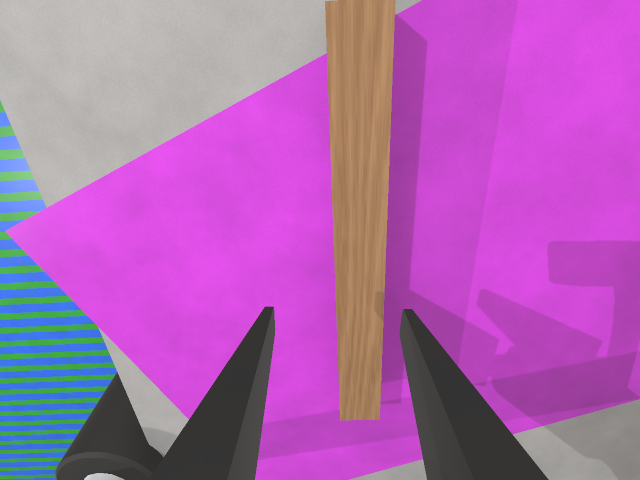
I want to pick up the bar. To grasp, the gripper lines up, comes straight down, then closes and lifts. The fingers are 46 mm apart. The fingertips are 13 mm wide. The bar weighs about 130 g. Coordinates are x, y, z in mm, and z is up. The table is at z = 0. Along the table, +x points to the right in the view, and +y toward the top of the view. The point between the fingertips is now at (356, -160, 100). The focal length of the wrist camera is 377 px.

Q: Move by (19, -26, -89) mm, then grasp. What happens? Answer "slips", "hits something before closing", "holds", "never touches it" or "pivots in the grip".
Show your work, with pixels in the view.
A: Open fingertips: (325, 258) and (401, 259)
Their height above the table: 11 mm
Way in: clear.
The fingers overlap it by 20 mm from their tips.
Width at the pads: 28 mm
Once gripped, the pads press on it head-on.
Weight: about 130 g
Center of mass: (357, 254), 5 mm horizontally from the middle of where it's gripped
The pads can hold that.
Answer: holds
